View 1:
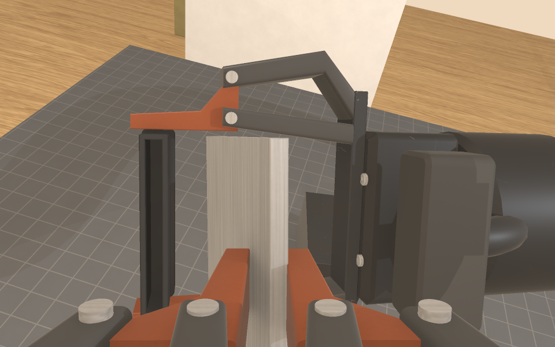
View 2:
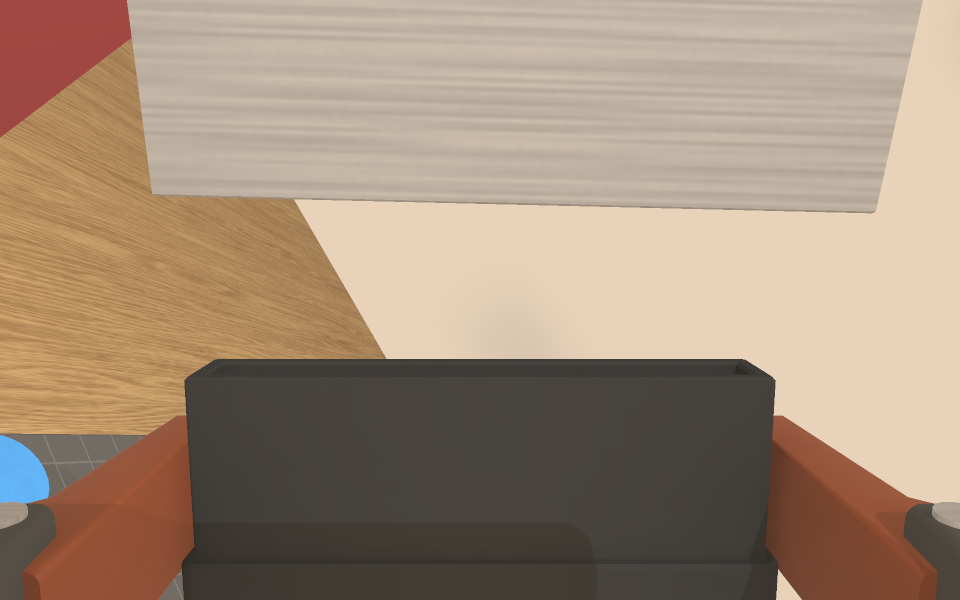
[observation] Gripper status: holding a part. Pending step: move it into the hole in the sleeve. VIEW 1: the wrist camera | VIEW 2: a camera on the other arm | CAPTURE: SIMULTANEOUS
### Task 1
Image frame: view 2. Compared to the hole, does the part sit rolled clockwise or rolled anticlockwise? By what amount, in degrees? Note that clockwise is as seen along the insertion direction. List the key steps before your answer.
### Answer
Across its leading end, its midline runs from (162, 191) to (863, 208)
Matched to the hole, that would run from (165, 189) to (866, 210)
So it's rolled about 1° anticlockwise
=> 1 degree anticlockwise
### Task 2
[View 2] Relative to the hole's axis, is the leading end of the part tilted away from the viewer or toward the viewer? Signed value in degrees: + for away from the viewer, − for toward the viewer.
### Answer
12
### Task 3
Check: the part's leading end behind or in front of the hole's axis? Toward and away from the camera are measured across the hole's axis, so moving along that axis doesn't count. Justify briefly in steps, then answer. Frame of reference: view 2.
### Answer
View 2: leading end at (517, 200), hole at (480, 367)
View 1: leading end at (213, 232), hole at (153, 228)
Let g be the gap along the axis, d the offset away from view 2's camera, and s the offset to the right in view 2
s ≈ 3.7 mm
In view 2 it looks 14.6 mm out along the axis: 0.97 g + 0.24 d - 0.01 s = 14.6
In view 1 it looks 18.0 mm across the axis (right is positive): -0.95 d - 0.3 s = 18.0
Solving: g = 20.1 mm, d = -20.1 mm
=> In front
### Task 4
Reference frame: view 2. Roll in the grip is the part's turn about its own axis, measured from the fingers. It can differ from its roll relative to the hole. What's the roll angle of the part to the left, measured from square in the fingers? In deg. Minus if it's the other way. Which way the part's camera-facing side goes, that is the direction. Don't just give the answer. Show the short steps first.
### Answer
Across its leading end, its midline runs from (162, 191) to (863, 208)
Square in the fingers, that would run from (163, 190) to (864, 209)
So it's rolled about 1° to the right
=> -1
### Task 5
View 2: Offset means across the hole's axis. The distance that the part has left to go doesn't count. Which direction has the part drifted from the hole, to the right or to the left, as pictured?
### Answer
It has drifted to the right.
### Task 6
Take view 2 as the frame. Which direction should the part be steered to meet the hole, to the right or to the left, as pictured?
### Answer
It should be steered to the left.
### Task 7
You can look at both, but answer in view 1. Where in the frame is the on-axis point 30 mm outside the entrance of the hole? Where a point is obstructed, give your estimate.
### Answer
(144, 254)
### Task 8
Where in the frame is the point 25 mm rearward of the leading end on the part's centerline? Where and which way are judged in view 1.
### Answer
(238, 253)
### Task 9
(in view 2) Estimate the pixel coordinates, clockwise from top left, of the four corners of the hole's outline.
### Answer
(206, 373), (223, 362), (736, 362), (753, 373)
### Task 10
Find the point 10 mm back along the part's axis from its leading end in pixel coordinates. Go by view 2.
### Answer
(522, 80)
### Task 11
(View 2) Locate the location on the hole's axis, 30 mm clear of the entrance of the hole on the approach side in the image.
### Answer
(480, 108)
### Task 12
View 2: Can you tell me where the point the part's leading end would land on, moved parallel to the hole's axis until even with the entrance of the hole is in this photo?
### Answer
(515, 420)
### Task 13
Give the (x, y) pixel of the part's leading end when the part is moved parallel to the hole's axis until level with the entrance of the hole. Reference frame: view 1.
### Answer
(210, 218)
